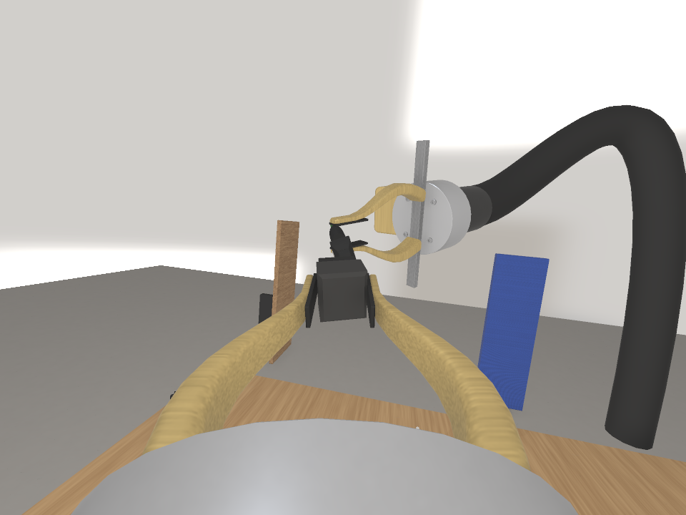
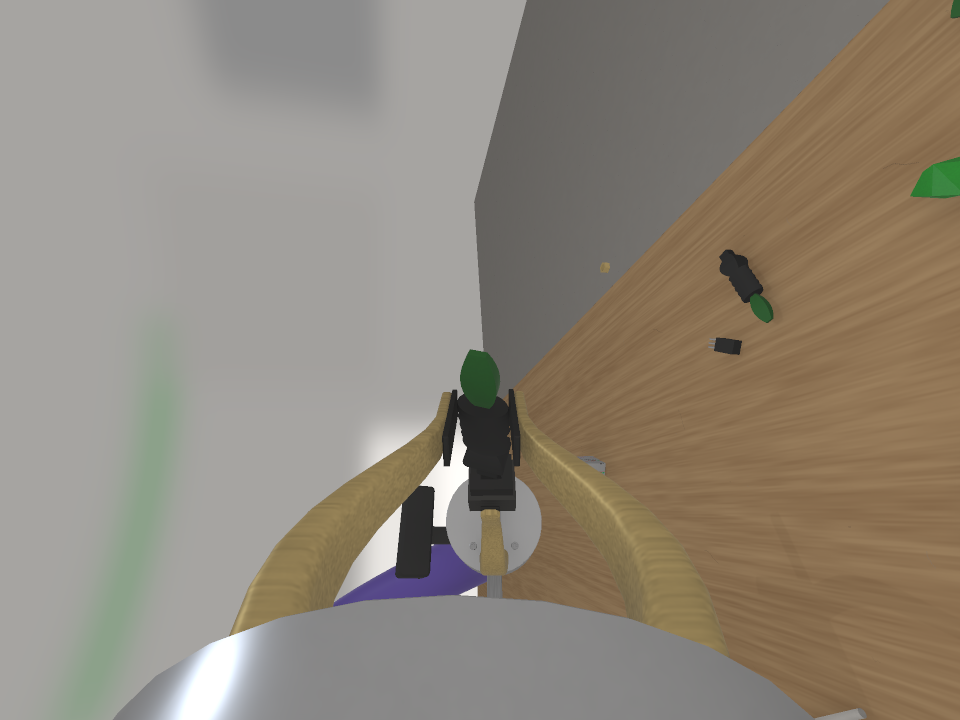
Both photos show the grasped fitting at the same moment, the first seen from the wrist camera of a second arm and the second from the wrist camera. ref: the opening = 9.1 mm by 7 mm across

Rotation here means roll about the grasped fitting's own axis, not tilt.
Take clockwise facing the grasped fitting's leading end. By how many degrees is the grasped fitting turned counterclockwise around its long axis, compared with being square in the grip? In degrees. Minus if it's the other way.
+16
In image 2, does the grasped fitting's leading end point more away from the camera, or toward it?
Away
